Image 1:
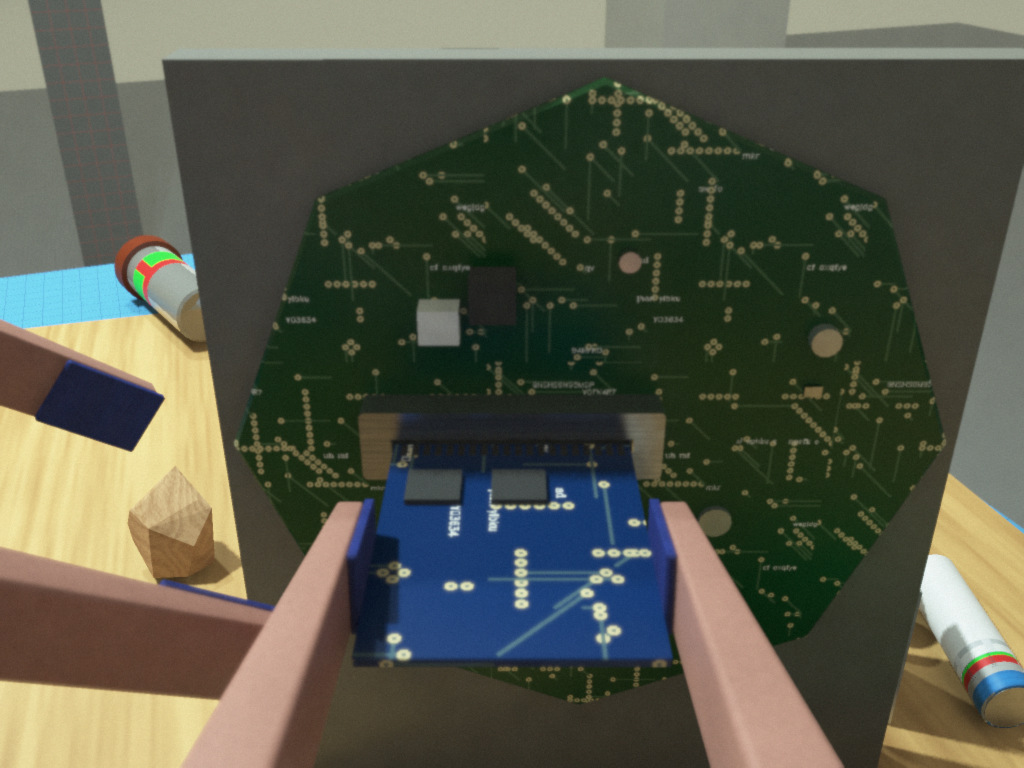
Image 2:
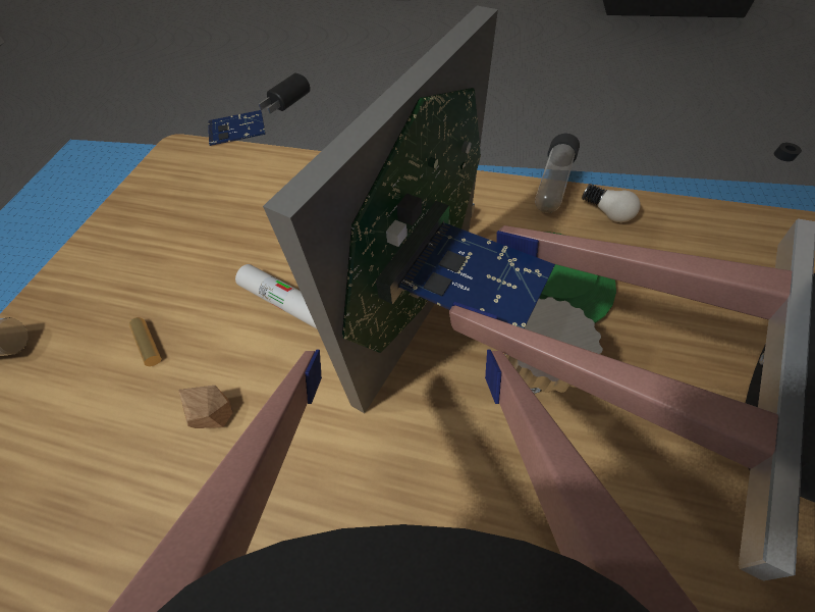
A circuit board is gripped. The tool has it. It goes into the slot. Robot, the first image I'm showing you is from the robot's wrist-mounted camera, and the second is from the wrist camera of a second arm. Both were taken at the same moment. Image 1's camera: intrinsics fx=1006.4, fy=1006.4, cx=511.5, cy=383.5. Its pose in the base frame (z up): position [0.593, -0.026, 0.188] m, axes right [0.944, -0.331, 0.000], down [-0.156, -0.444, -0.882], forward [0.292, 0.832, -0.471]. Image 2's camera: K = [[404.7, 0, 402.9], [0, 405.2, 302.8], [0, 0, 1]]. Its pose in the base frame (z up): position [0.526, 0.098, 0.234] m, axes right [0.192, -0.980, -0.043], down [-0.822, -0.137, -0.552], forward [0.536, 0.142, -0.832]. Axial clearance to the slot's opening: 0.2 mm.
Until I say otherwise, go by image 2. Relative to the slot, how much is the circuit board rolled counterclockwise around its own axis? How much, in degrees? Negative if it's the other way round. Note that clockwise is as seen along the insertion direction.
0
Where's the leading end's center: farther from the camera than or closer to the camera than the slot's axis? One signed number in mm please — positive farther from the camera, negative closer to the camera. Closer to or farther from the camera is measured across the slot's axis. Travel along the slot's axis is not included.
0
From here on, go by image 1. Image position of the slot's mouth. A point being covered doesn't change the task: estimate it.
(512, 447)
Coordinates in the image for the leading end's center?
(512, 447)
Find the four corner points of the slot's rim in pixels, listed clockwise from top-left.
(391, 440), (632, 440), (631, 453), (392, 453)
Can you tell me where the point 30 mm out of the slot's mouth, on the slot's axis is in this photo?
(512, 551)
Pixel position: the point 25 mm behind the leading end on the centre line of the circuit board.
(512, 531)
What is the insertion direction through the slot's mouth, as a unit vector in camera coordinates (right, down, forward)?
[0.00, -0.47, 0.88]
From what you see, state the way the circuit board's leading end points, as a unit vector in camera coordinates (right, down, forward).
[0.00, -0.46, 0.89]
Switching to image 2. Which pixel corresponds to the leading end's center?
(422, 253)
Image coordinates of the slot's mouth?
(422, 253)
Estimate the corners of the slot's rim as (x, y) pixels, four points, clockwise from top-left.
(443, 220), (443, 224), (398, 288), (397, 284)
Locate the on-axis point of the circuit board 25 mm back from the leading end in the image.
(473, 273)
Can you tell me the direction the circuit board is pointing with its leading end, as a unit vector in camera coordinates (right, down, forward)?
[-0.86, -0.40, 0.32]
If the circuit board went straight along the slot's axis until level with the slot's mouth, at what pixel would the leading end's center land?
(422, 253)
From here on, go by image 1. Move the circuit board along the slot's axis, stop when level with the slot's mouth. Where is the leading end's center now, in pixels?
(511, 447)
